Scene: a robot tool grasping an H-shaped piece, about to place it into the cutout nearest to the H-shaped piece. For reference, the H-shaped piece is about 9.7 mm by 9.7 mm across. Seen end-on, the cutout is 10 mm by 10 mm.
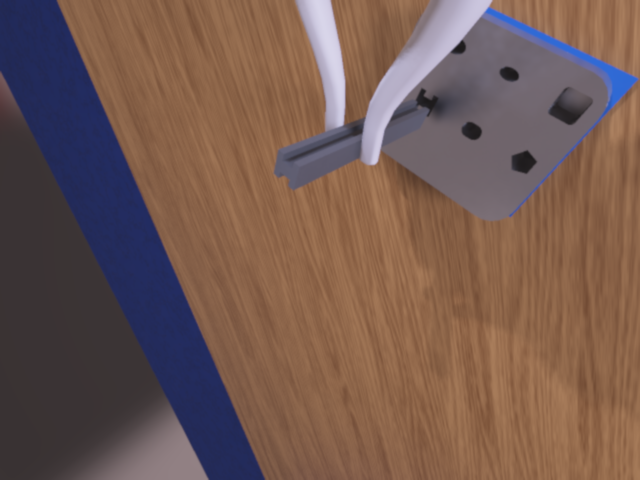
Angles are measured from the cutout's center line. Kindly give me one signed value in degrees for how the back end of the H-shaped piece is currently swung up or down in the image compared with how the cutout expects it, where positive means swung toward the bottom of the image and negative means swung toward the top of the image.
+2°

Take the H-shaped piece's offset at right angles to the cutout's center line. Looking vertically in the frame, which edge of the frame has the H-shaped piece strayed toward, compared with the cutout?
The bottom edge

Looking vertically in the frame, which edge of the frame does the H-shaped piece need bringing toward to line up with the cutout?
The top edge

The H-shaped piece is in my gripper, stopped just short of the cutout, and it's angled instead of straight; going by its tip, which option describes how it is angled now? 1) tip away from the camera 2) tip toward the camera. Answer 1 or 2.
2
